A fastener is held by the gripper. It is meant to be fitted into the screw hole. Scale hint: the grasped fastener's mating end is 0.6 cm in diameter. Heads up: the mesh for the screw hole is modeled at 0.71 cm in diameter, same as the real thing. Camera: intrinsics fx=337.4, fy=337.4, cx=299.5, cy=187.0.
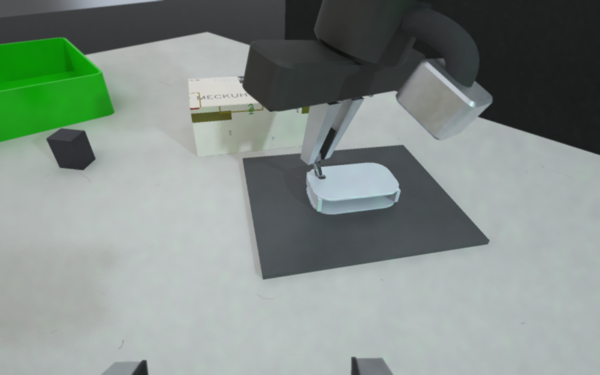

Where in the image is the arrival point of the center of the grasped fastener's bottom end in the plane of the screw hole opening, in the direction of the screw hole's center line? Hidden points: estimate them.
(318, 176)
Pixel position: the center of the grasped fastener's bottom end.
(318, 174)
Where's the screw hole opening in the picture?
(321, 176)
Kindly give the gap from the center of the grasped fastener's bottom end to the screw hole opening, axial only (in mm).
2.0
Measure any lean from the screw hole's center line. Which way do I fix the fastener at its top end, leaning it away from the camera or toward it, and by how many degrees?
Away from the camera, 14°
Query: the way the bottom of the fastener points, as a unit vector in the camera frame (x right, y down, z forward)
[0.18, 0.63, 0.76]
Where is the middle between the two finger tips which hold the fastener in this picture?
(315, 158)
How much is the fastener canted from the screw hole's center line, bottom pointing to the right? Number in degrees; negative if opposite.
12
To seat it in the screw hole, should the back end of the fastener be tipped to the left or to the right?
right
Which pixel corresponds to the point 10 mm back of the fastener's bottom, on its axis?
(316, 166)
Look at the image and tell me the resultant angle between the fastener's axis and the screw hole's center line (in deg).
18
